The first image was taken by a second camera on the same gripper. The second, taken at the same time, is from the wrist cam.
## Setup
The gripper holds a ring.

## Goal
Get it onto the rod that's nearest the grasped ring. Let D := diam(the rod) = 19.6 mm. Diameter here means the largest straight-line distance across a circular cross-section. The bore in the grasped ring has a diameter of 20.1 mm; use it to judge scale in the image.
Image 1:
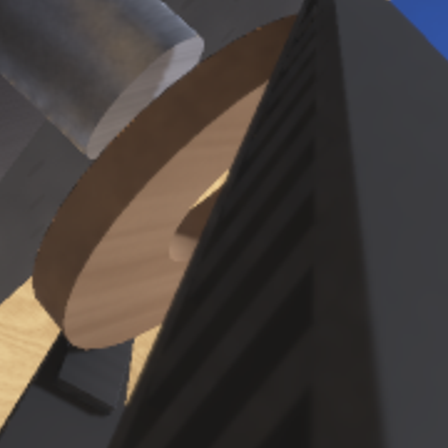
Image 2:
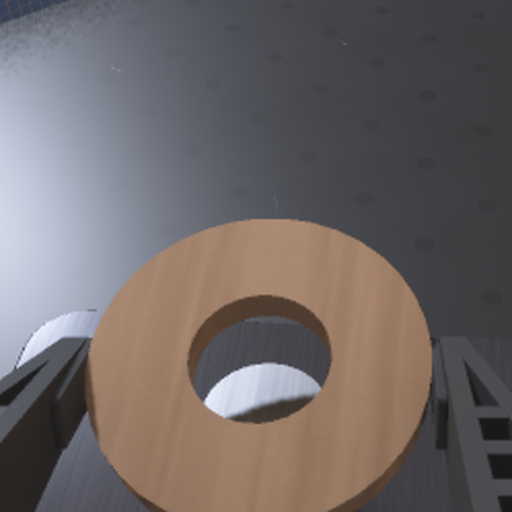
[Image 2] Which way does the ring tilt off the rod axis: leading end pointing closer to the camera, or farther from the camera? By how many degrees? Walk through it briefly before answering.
If it were straight, the ring would be seen about 38° from end-on
It's seen about 27° from end-on
Its tail end leans 38 - 27 = 11° closer to the camera, so its leading end points farther from the camera
=> Farther, 11°
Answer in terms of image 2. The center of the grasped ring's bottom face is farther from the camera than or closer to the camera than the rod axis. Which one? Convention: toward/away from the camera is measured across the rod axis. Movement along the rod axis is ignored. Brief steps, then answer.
Image 2: leading end at (264, 375), rod at (264, 414)
Image 1: leading end at (205, 163), rod at (146, 97)
Let g be the gap along the axis, d the offset away from image 2's camera, and s the offset to the right in image 2
s ≈ 0.4 mm
In image 2 it looks 5.4 mm out along the axis: 0.58 g + 0.82 d = 5.4
In image 1 it looks 10.4 mm out along the axis: 0.97 g + 0.2 d + 0.15 s = 10.4
Solving: g = 10.9 mm, d = -1.1 mm
=> Closer
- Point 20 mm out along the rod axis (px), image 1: (267, 210)
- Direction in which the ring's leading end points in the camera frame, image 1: [-0.68, -0.64, 0.35]
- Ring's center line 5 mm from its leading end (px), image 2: (260, 359)
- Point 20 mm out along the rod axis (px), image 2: (256, 329)
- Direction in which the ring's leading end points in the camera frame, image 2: [0.00, 0.59, 0.81]
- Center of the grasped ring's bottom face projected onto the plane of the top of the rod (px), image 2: (268, 419)
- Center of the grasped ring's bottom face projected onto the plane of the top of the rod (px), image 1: (140, 102)
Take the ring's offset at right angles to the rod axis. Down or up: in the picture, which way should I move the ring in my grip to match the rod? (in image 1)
up
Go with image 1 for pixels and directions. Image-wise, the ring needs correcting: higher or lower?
Higher
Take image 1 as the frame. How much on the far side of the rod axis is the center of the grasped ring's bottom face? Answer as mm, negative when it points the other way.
-0.5
